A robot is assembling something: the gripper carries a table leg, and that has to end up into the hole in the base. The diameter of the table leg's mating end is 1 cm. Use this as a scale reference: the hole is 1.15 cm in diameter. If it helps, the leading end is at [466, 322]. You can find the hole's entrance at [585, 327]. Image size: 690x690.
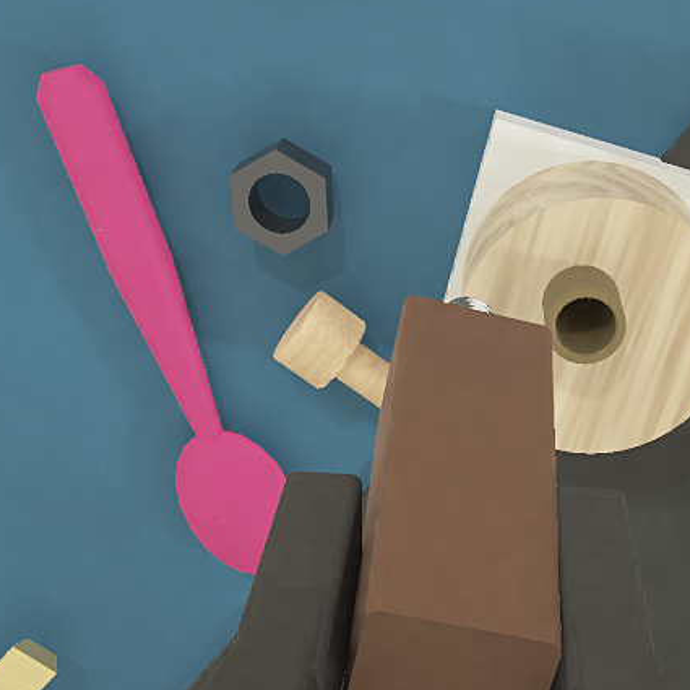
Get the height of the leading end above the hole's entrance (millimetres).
18.3 mm
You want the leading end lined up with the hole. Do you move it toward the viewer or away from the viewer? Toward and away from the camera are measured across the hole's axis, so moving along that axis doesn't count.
Away
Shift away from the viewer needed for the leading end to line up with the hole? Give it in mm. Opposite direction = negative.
10.0
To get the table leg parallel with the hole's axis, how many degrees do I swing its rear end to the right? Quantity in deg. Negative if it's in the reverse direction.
0
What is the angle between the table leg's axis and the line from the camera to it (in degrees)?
23°
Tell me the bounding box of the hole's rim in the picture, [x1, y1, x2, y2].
[555, 298, 616, 355]
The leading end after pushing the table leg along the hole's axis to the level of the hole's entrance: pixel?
[469, 284]
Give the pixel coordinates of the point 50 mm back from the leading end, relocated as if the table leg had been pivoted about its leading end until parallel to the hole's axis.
[458, 472]
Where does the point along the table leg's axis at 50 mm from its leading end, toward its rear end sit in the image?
[458, 472]
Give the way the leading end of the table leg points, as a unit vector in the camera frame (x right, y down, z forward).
[-0.04, -0.49, 0.87]
